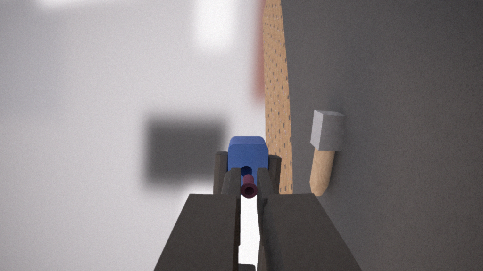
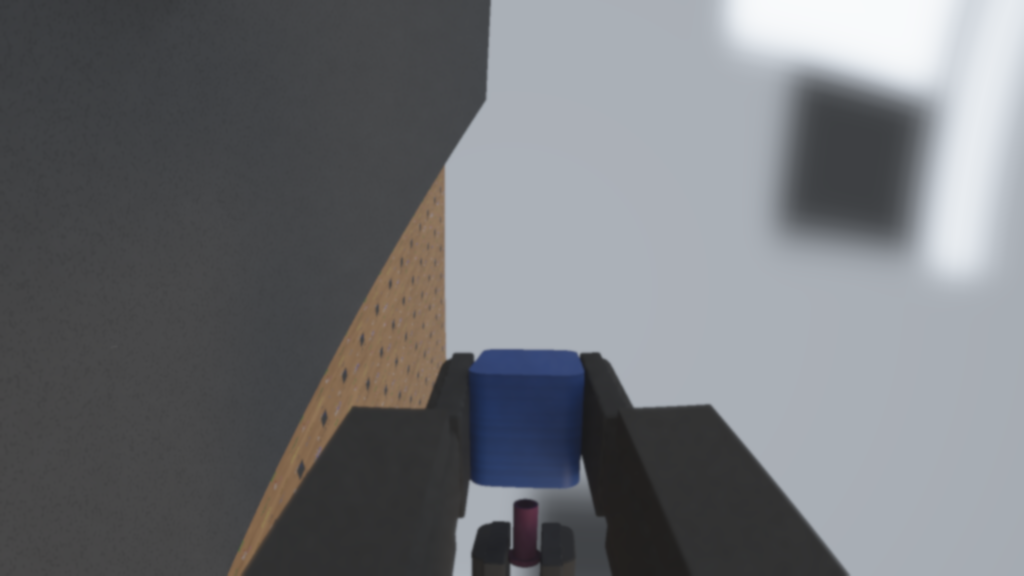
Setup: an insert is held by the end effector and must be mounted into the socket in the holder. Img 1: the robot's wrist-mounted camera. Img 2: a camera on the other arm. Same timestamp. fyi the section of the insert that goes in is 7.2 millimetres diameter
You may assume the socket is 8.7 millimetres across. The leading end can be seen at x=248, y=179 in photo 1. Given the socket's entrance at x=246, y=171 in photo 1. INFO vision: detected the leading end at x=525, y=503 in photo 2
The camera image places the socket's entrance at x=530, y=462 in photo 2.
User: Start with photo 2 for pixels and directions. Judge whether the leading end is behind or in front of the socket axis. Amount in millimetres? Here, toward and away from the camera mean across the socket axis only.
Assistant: in front, 1.0 mm

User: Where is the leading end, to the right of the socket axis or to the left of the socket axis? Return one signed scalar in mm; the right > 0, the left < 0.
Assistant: -1.2

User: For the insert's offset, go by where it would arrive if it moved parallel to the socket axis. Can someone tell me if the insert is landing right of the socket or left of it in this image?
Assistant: It's landing left of it.

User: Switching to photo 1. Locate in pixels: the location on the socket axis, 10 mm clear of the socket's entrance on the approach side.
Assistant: x=246, y=176

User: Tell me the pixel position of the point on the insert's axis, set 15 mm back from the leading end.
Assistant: x=249, y=188

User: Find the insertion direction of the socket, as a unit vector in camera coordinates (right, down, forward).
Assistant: [0.00, -0.18, 0.98]

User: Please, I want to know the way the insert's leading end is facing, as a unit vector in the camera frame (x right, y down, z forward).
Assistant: [0.00, -0.18, 0.98]

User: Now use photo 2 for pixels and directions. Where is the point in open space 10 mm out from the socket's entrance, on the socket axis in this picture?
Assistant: x=530, y=494

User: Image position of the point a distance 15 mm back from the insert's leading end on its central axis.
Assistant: x=524, y=548

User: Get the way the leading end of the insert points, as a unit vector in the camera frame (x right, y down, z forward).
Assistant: [0.02, -1.00, -0.04]

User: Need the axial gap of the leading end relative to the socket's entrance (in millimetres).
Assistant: 12.7 mm

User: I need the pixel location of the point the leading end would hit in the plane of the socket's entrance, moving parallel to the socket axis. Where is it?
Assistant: x=526, y=463

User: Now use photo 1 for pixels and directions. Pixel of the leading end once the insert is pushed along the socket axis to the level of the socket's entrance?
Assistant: x=247, y=173
